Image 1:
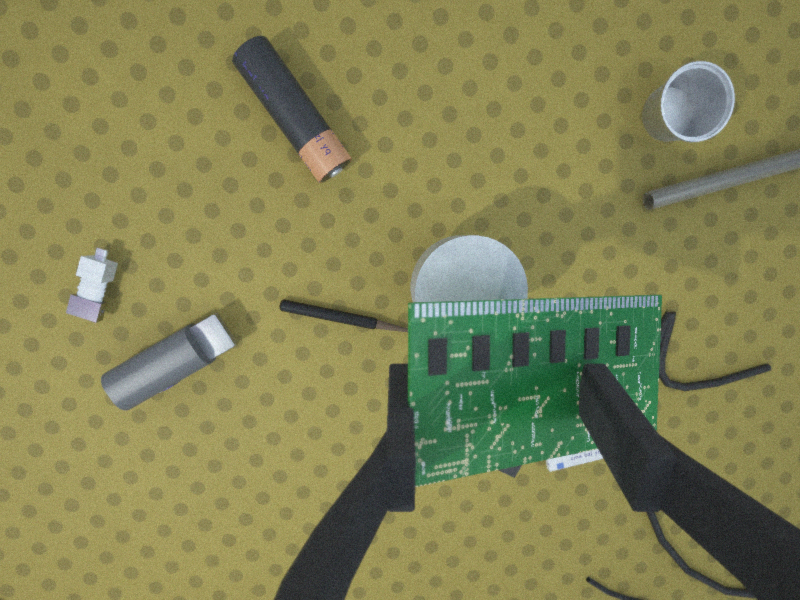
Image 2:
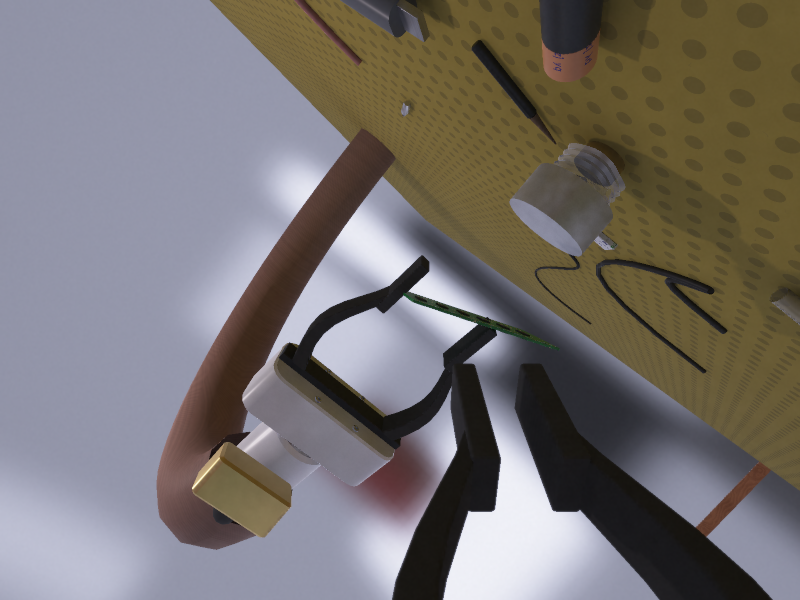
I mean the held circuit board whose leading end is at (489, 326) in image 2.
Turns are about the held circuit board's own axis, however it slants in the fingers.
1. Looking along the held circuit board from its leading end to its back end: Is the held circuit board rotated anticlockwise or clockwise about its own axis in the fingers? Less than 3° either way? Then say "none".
anticlockwise
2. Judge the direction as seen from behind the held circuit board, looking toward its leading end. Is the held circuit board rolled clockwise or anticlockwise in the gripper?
clockwise
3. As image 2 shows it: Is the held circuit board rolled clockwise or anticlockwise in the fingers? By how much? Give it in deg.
anticlockwise, 23°
